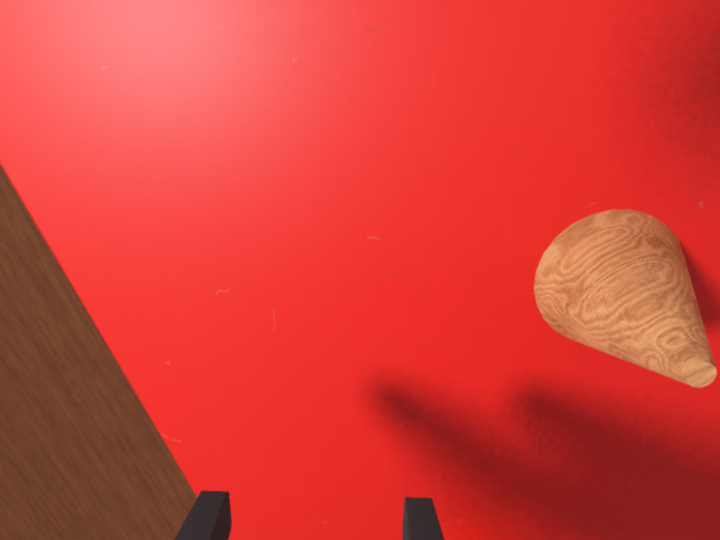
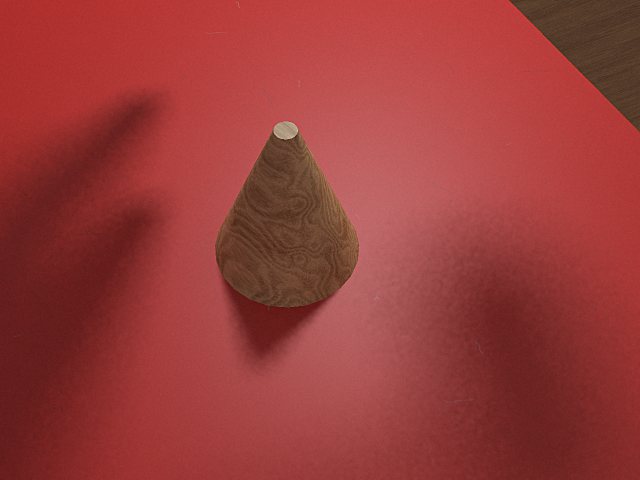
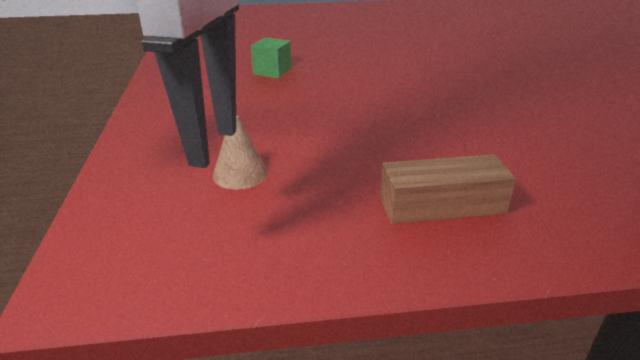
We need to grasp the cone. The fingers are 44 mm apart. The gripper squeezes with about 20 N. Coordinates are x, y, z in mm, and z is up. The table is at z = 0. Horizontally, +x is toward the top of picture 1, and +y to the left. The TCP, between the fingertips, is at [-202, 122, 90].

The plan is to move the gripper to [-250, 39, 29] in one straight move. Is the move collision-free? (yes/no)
yes
